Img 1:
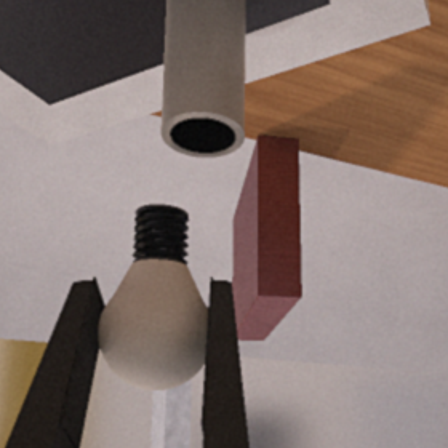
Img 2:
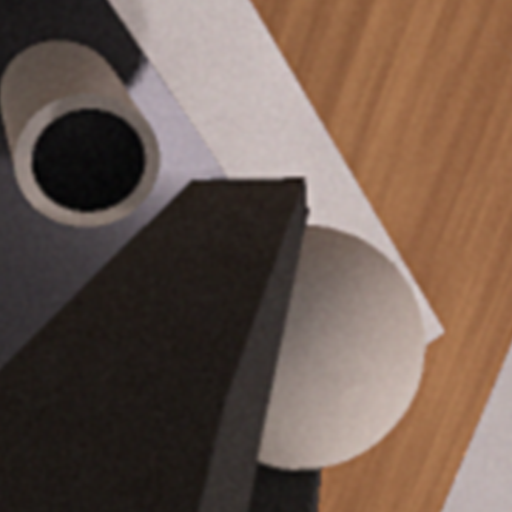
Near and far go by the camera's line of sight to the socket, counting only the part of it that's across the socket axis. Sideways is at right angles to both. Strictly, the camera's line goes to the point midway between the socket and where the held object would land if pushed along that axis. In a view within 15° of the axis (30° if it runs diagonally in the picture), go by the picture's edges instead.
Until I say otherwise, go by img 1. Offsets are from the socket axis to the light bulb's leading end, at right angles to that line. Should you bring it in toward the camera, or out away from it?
In toward the camera

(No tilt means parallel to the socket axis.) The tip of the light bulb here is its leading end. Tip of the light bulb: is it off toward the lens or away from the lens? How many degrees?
Toward the lens, 5°

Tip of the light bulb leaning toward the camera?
Yes

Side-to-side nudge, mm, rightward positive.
9.2 mm
